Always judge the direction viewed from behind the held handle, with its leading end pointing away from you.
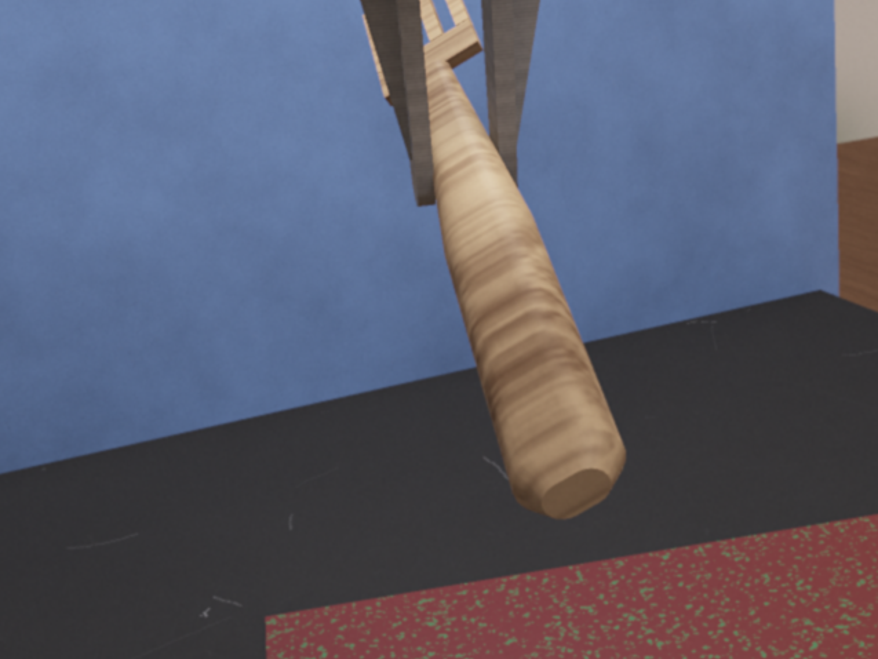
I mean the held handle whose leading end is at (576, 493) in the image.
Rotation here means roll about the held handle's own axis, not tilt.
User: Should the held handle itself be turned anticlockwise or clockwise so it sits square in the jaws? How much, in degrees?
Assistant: Anticlockwise, 28°

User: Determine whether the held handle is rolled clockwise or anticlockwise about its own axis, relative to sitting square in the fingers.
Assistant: Clockwise
